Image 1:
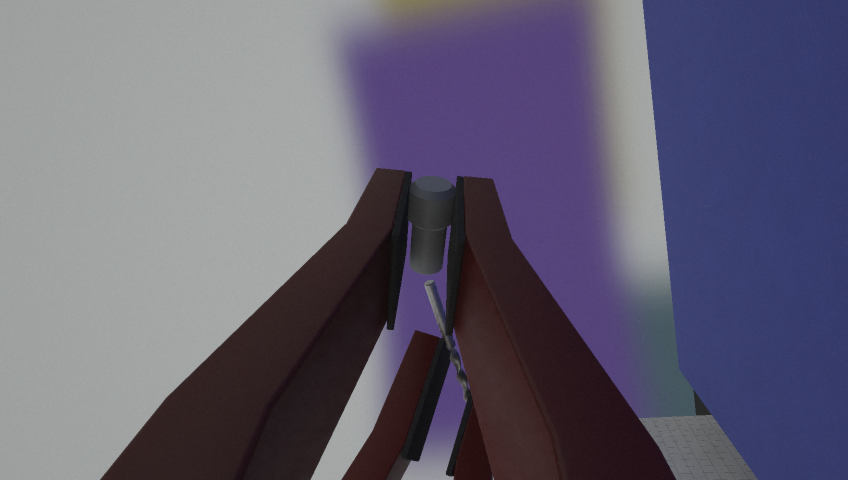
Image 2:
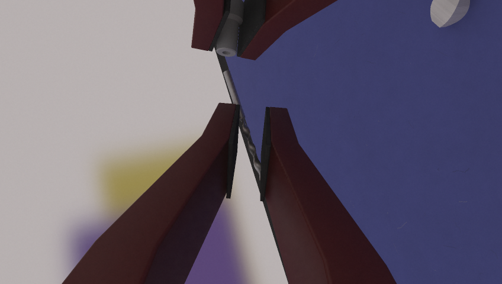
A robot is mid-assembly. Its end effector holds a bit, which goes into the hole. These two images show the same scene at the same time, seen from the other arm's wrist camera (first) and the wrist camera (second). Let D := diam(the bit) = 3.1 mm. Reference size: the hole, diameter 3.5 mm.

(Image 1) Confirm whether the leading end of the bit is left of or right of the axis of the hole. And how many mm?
right, 1.3 mm
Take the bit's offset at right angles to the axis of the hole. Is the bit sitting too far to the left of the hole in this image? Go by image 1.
No
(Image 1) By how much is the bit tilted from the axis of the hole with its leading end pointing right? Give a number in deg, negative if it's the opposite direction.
-22
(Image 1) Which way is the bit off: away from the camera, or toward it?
away
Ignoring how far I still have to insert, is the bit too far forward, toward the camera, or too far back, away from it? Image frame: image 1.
It's too far back.
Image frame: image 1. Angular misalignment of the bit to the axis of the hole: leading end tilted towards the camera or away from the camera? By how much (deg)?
away, 7°
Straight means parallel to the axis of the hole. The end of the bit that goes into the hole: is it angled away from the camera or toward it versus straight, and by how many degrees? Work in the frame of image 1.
Away from the camera, 7°
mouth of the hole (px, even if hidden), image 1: (425, 265)
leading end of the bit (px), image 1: (428, 282)
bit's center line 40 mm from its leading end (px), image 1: (467, 393)
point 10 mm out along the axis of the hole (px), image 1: (422, 295)
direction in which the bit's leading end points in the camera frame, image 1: [-0.30, -0.88, -0.38]
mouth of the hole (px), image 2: (226, 52)
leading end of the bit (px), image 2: (226, 71)
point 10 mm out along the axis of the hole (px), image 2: (224, 75)
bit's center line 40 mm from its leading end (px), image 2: (255, 158)
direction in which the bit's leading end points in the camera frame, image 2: [-0.31, -0.94, 0.11]
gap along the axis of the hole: 7.1 mm
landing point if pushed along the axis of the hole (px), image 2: (227, 55)
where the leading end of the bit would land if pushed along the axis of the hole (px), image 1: (431, 260)
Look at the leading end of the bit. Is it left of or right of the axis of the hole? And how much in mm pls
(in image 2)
right, 0.8 mm
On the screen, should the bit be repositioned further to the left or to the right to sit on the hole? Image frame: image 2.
It should be repositioned further to the left.
